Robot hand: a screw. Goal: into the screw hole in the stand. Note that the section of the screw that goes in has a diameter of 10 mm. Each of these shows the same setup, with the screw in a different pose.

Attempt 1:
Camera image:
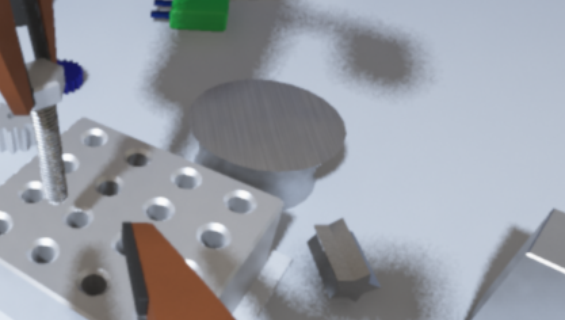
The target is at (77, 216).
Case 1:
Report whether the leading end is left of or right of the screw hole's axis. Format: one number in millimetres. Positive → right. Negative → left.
-8.5
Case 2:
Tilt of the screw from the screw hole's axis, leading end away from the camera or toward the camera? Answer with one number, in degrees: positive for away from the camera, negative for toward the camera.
7

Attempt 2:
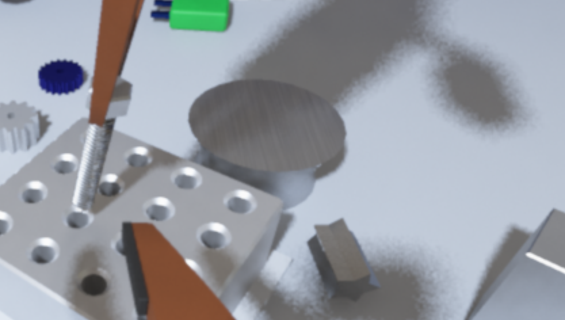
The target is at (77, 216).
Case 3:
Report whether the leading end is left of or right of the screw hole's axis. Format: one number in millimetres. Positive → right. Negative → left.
2.5
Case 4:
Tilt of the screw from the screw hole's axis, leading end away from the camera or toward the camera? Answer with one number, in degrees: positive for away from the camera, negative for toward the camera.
4

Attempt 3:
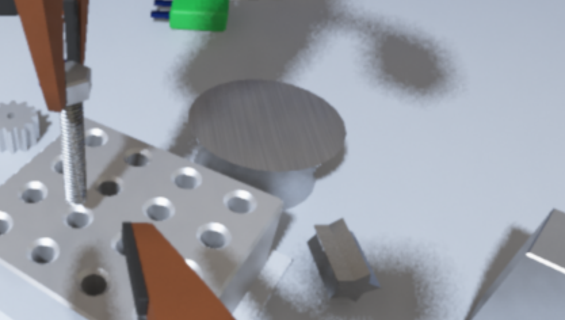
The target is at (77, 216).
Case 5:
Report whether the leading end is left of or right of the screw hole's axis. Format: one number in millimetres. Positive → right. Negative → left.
0.0
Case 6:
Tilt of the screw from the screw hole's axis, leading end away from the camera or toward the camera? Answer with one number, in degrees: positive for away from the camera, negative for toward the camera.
0
